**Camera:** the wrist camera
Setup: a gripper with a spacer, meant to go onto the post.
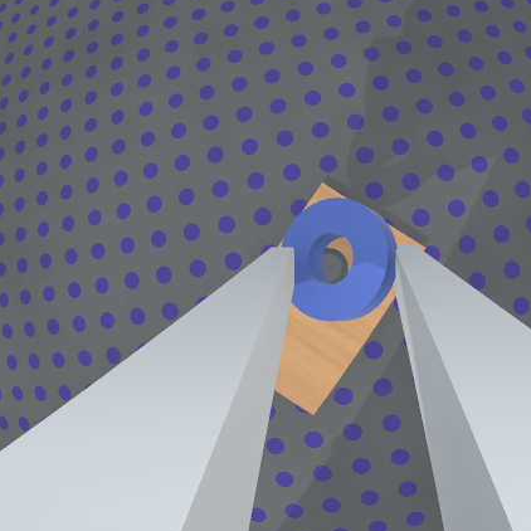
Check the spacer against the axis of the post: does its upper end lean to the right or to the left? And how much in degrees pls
left, 28°

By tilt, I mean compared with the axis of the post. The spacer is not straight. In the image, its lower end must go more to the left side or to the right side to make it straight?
left

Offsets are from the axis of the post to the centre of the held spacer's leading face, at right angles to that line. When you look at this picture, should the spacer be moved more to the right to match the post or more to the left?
left

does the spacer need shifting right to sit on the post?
no

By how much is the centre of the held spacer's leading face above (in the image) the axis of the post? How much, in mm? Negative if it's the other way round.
-0.4
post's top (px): (328, 267)
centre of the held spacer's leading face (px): (343, 261)
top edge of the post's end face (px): (328, 253)
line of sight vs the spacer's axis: 30°

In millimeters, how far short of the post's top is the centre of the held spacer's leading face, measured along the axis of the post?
Hard to tell when looking along the axis: probably 21 to 36 mm. A look from the side would settle it.
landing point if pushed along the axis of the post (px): (344, 268)
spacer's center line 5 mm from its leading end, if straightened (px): (342, 260)
